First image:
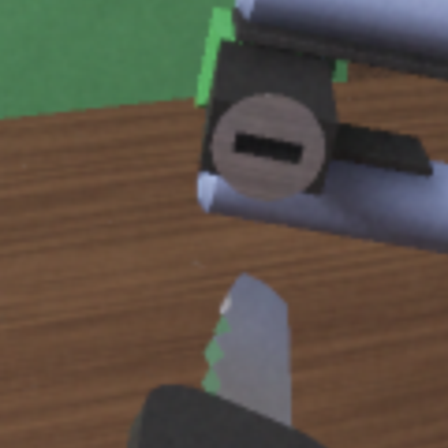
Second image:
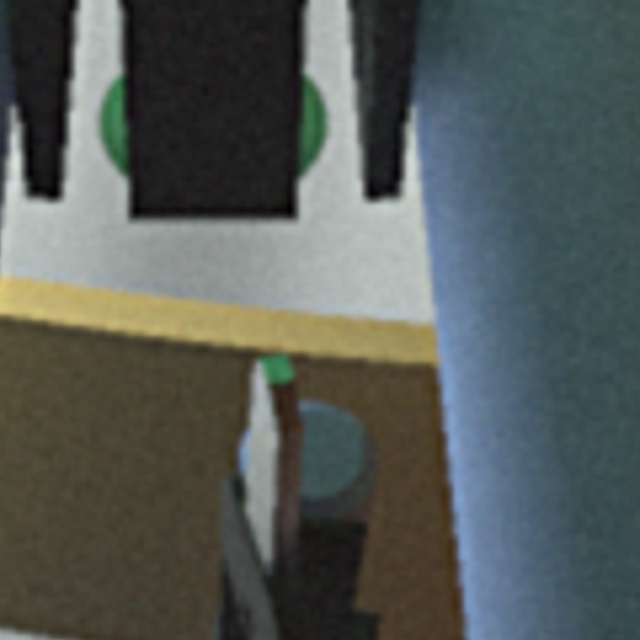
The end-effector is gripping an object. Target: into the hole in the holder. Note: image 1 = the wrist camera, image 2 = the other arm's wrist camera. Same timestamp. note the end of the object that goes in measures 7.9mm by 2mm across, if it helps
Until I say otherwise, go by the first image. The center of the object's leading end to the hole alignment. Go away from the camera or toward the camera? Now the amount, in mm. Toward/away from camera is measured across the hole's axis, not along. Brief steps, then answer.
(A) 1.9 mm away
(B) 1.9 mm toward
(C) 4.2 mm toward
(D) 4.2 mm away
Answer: The first image: tip at (248, 285), hole at (268, 148)
The second image: tip at (276, 368), hole at (213, 120)
Let g be the gap along the axis, d the offset away from the first image's camera, and s the offset to the right in the first image
s ≈ -2.2 mm
In the first image it looks 14.0 mm out along the axis: 0.33 g + 0.94 d + 0.02 s = 14.0
In the second image it looks 18.6 mm out along the axis: 0.64 g + 0.16 d + 0.75 s = 18.6
Solving: g = 30.6 mm, d = 4.2 mm
=> C
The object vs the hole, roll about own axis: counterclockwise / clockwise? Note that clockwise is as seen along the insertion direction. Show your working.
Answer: Across its tip, its midline runs from (238, 280) to (258, 289)
Matched to the hole, that would run from (237, 283) to (259, 287)
So it's rolled about 14° clockwise
=> Clockwise
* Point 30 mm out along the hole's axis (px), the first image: (269, 245)
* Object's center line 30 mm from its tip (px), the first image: (245, 437)
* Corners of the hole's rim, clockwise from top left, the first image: (236, 131), (304, 144), (299, 164), (232, 151)
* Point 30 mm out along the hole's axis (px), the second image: (213, 378)
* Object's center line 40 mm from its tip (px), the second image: (265, 600)
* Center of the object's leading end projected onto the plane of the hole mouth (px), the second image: (287, 104)
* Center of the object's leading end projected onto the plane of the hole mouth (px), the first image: (250, 179)
